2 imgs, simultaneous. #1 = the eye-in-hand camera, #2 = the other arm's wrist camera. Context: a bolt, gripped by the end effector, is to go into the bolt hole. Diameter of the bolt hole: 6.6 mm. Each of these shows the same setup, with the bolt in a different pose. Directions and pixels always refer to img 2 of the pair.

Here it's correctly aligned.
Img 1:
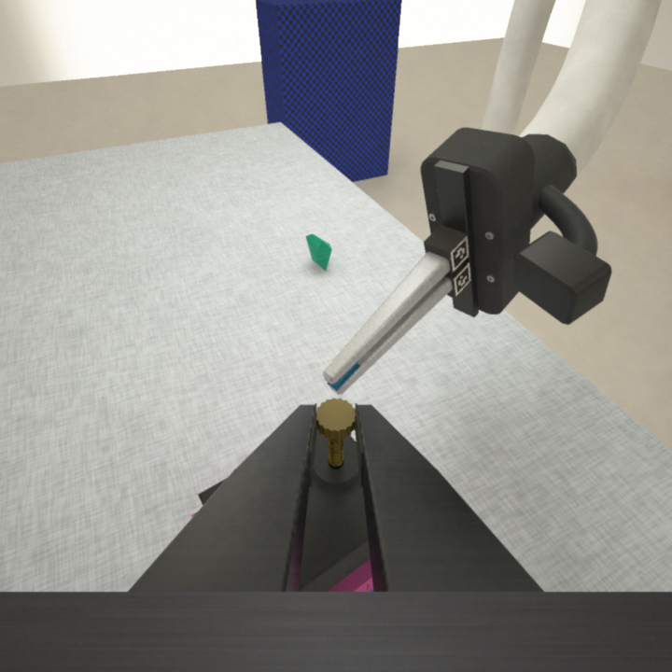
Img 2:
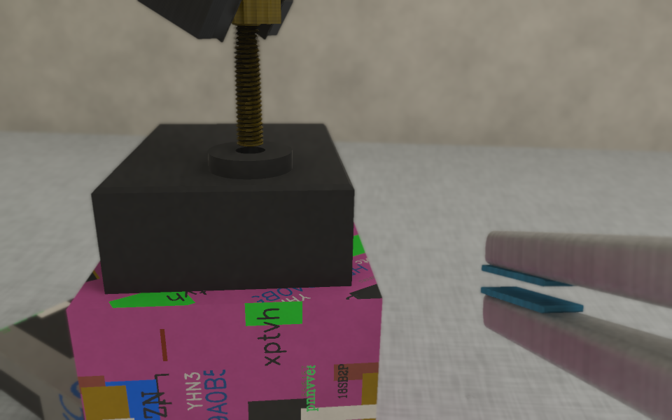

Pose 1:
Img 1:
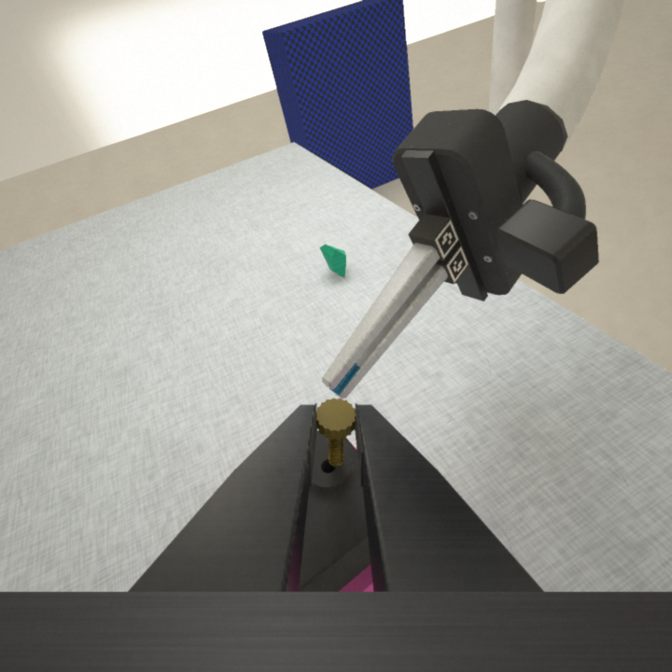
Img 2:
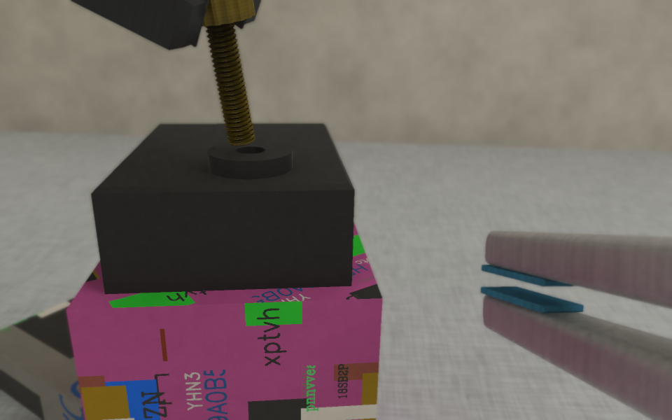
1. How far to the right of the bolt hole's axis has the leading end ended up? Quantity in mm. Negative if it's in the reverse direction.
-1.8

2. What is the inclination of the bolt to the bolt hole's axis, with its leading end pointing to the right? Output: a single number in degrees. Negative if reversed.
7.9

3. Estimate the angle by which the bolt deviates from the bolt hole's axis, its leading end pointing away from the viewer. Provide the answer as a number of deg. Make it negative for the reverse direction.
8.5

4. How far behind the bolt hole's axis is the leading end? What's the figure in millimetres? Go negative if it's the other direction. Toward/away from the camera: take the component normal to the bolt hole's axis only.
-3.2
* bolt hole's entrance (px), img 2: (250, 150)
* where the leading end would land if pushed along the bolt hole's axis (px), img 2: (242, 153)
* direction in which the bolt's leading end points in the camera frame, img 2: [0.09, 0.86, 0.49]
